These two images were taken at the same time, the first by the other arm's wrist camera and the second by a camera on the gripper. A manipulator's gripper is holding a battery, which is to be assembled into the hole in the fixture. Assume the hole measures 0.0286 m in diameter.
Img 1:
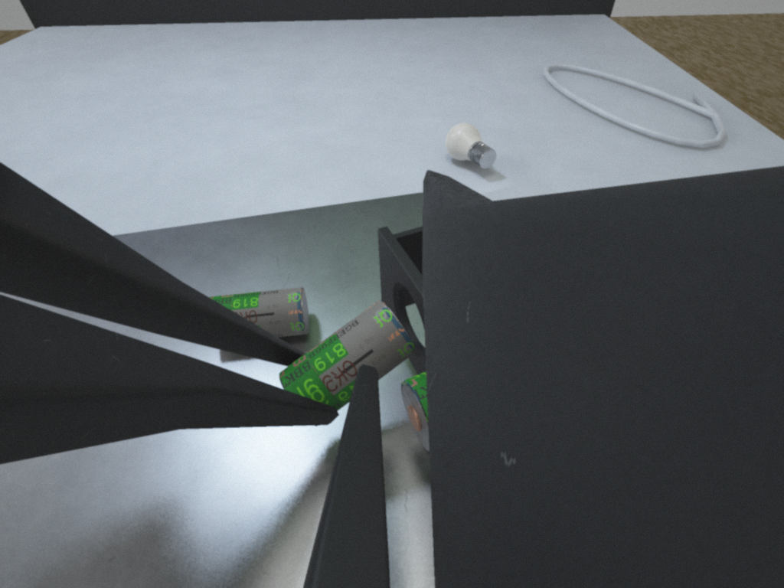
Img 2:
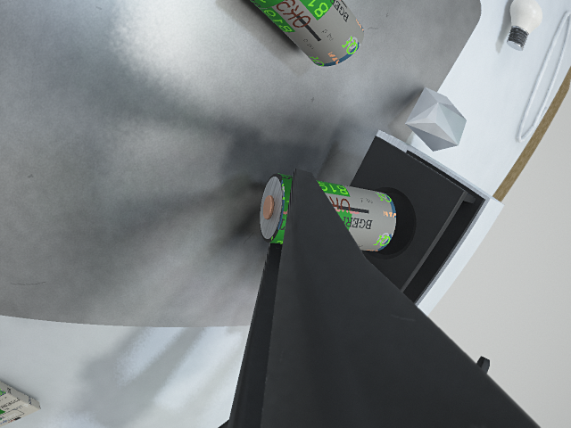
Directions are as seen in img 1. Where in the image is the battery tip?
(398, 324)
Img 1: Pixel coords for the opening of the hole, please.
(408, 320)
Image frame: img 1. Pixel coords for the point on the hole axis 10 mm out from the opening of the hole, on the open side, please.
(386, 327)
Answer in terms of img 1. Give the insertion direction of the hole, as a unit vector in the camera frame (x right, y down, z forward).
[0.92, -0.30, 0.26]
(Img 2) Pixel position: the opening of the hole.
(383, 223)
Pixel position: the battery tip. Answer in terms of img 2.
(377, 221)
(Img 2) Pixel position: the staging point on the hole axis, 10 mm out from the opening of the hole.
(371, 222)
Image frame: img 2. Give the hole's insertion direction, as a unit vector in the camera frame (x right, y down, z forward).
[0.74, 0.05, 0.67]
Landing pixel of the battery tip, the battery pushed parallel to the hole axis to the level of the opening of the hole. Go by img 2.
(382, 222)
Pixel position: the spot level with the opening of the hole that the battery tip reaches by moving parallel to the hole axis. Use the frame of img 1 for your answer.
(408, 321)
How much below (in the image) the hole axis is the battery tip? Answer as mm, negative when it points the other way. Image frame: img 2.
-0.5
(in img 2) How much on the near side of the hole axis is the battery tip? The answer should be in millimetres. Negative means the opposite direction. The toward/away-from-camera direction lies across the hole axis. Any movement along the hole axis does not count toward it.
-0.8
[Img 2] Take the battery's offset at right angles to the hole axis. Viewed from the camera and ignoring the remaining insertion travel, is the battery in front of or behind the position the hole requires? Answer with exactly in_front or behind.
behind
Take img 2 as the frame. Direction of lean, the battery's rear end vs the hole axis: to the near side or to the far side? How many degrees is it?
far side, 20°
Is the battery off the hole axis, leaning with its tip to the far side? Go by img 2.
no
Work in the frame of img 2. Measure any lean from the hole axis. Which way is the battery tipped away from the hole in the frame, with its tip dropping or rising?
dropping
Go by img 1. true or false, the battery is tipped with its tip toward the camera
true
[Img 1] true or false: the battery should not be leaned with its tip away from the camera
false
